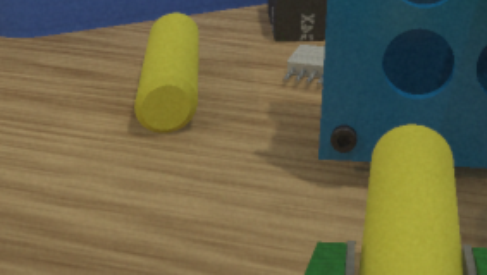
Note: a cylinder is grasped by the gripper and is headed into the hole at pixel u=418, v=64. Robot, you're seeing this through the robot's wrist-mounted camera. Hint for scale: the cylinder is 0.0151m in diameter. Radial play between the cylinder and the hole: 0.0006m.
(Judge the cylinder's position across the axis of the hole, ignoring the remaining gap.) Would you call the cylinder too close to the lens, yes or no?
No

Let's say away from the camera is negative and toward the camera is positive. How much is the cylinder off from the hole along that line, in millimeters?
-8 mm

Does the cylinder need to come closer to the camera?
Yes.

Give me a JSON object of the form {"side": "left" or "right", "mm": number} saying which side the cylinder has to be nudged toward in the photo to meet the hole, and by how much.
{"side": "right", "mm": 3}

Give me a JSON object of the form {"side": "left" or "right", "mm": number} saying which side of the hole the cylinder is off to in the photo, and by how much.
{"side": "left", "mm": 3}

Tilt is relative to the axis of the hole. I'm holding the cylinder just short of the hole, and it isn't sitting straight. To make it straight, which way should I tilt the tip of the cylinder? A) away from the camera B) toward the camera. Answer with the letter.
A

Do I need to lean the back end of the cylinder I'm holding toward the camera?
Yes.

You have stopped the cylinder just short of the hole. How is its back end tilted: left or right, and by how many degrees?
Left, 2°
